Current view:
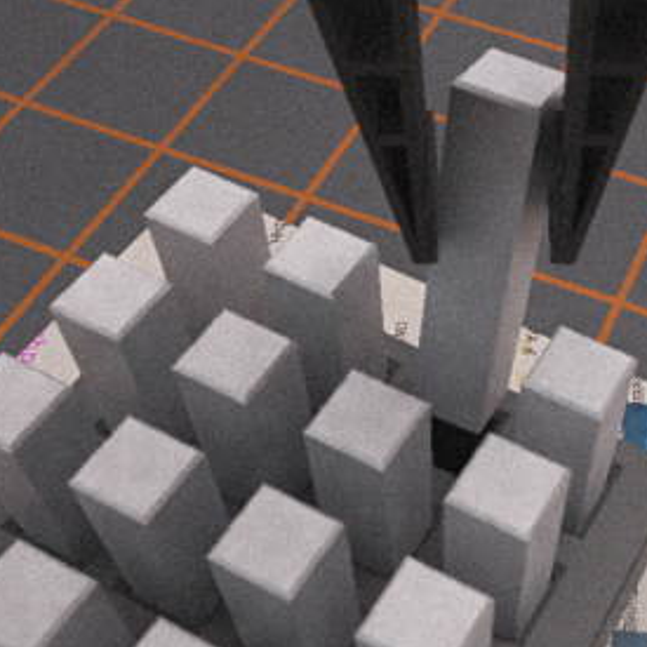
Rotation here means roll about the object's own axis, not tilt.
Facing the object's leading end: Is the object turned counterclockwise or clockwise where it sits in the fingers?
counterclockwise
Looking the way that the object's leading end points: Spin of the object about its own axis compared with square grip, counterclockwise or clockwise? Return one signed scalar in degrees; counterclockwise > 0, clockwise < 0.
-24
